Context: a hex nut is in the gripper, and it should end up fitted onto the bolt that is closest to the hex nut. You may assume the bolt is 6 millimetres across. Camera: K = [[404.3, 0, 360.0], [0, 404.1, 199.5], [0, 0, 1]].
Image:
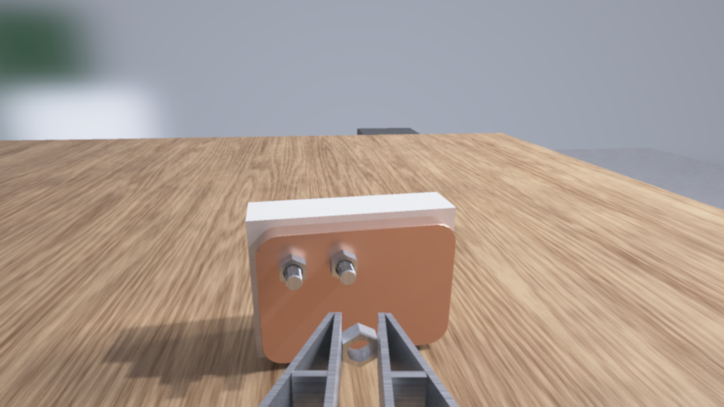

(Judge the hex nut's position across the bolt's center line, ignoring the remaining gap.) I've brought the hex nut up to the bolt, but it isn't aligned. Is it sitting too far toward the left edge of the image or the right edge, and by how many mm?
The left edge, 3.3 mm

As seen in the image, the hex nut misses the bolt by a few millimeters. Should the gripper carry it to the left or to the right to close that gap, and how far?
To the right, 3.3 mm
